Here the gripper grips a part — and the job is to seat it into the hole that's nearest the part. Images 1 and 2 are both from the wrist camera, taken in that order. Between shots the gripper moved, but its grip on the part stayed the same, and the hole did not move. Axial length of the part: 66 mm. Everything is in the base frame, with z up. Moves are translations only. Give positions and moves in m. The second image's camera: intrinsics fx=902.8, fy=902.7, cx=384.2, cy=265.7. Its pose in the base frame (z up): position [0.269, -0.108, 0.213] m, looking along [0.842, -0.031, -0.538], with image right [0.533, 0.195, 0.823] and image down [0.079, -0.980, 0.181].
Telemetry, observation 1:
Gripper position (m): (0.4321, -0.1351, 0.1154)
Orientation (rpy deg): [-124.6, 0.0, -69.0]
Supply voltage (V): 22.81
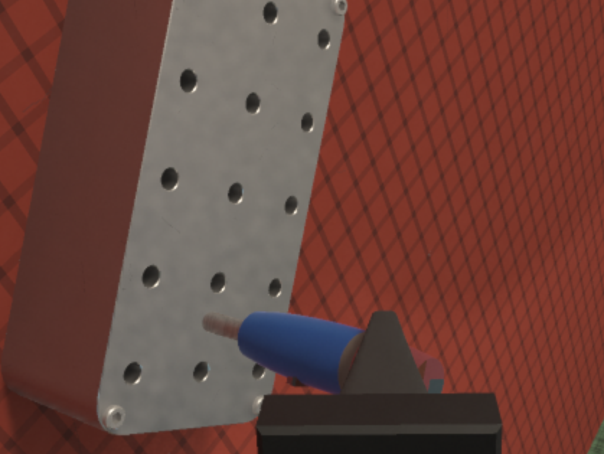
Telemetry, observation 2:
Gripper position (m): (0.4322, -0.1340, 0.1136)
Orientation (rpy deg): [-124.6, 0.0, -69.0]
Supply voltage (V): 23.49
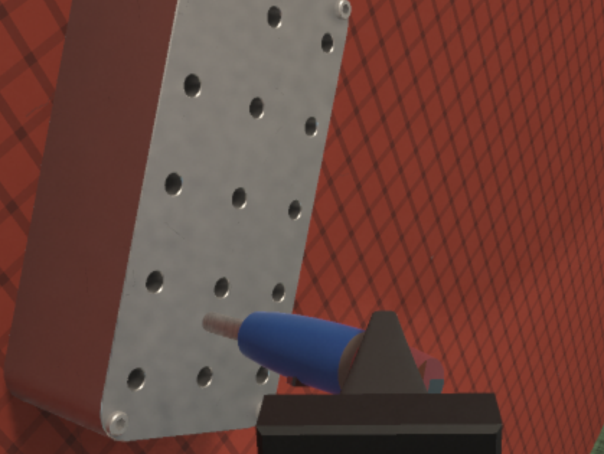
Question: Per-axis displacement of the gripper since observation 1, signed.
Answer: (0.0001, 0.0011, -0.0018)

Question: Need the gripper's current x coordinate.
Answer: 0.4322 m

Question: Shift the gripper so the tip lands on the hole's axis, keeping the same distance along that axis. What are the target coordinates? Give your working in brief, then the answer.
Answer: Now at (0.4322, -0.1340, 0.1136)
Move by (0.0002, 0.0057, 0.0000)
x: 0.4322 + 0.0002 = 0.4324
y: -0.1340 + 0.0057 = -0.1283
z: 0.1136 + 0.0000 = 0.1136
=> (0.4324, -0.1283, 0.1136)
